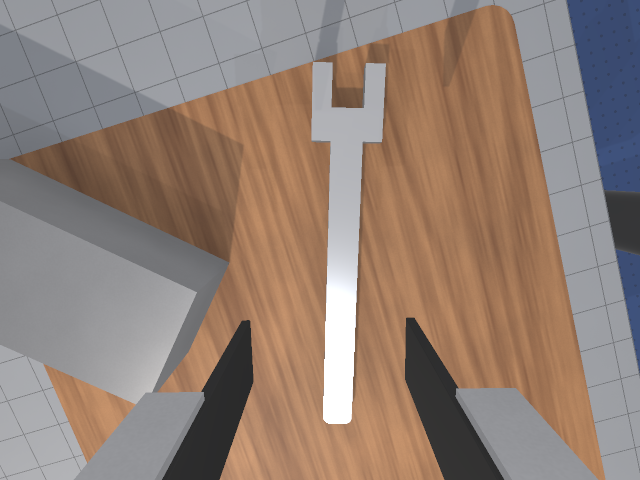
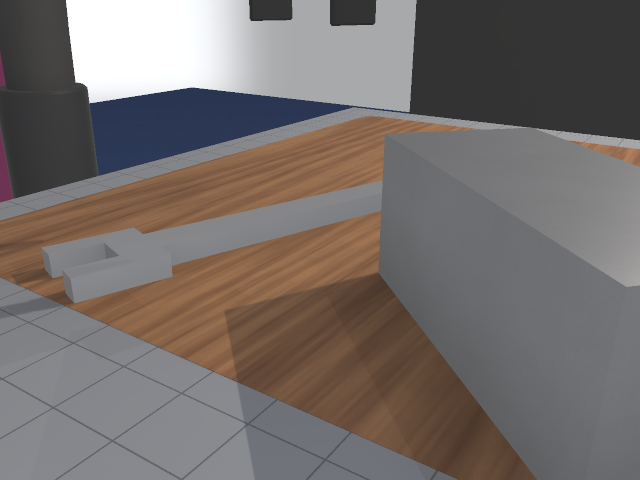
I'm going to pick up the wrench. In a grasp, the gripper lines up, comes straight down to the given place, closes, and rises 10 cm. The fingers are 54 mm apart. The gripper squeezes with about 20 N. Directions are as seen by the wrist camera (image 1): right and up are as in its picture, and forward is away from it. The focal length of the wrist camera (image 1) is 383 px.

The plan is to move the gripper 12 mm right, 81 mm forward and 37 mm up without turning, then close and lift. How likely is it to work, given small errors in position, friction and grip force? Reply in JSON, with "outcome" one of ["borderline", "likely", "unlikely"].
{"outcome": "unlikely"}

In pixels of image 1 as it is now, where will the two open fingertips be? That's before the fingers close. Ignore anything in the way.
(299, 244) and (395, 242)

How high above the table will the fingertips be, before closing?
13 mm

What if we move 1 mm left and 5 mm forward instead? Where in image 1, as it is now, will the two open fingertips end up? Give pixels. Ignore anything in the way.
(251, 346) and (398, 344)

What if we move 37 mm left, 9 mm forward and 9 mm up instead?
(160, 320) and (302, 318)

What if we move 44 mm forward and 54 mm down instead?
(268, 438) and (384, 437)

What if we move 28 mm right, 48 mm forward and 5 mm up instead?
(327, 311) and (440, 310)

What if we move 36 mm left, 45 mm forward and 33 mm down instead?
(192, 394) and (306, 392)

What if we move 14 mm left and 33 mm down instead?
(213, 443) and (366, 441)

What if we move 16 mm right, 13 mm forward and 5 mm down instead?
(298, 354) and (438, 352)

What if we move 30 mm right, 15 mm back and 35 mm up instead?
(338, 254) and (511, 250)
